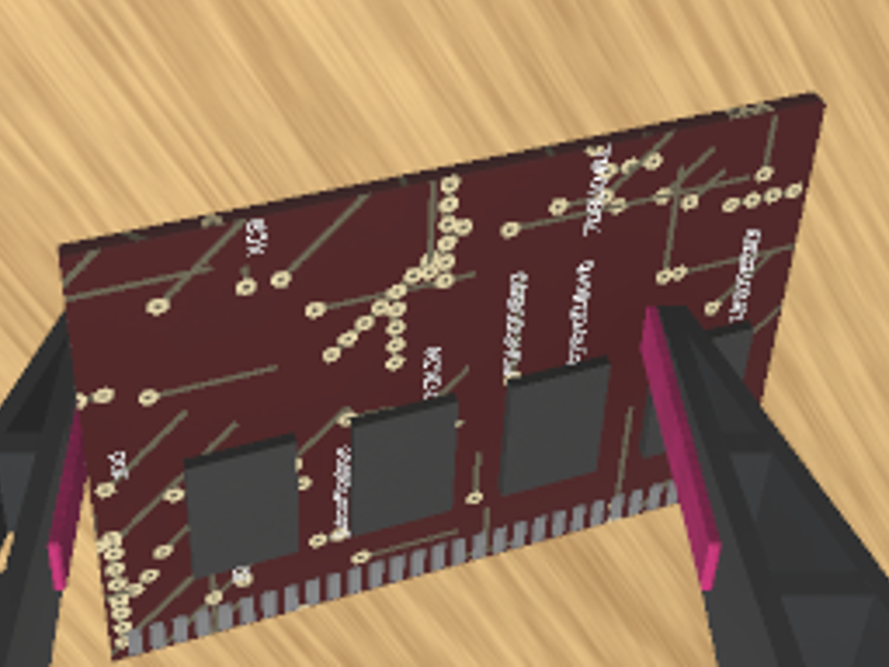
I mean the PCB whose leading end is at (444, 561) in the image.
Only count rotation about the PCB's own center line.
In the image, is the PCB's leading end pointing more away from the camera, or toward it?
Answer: away
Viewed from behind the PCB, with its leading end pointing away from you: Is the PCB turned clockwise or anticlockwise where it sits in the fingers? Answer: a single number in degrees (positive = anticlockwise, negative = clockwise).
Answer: 16
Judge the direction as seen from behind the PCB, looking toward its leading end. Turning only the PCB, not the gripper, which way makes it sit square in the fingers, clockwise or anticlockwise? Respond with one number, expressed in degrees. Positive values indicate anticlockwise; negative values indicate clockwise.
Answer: -16
